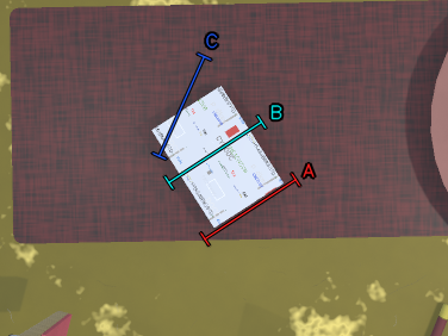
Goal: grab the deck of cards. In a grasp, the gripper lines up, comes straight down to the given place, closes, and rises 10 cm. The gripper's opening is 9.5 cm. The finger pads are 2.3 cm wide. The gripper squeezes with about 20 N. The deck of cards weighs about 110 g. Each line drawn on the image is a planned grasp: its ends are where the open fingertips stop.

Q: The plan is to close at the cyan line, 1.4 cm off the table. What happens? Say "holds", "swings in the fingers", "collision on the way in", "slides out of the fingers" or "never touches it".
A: holds
